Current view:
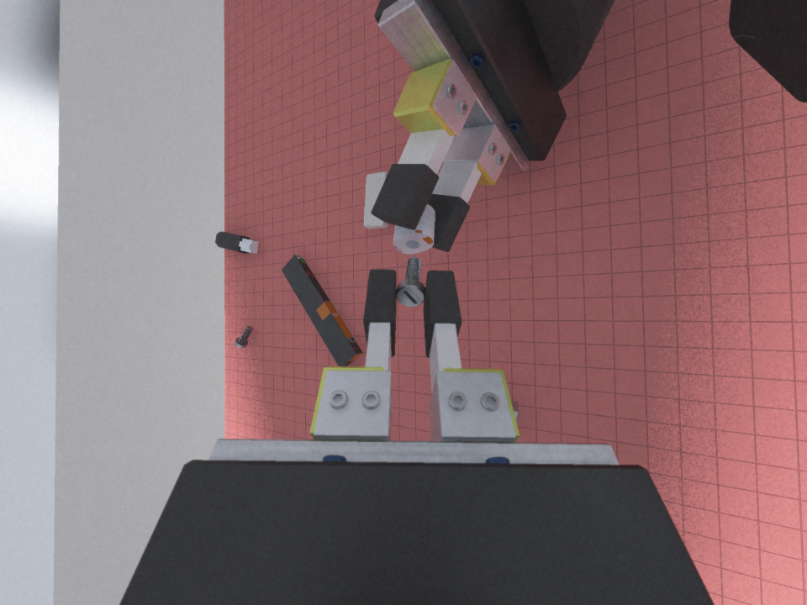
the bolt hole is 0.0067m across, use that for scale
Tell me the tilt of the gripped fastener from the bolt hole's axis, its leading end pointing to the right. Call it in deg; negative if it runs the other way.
1
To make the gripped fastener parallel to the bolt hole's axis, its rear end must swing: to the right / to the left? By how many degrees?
1° right
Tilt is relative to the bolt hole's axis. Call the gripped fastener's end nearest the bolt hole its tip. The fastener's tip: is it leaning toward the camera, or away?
away
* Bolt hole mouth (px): (412, 244)
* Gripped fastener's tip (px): (414, 262)
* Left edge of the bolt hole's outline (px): (405, 244)
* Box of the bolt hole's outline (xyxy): [405, 240, 420, 248]
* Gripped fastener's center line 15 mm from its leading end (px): (411, 285)
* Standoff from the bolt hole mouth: 8.8 mm
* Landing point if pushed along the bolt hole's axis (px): (415, 244)
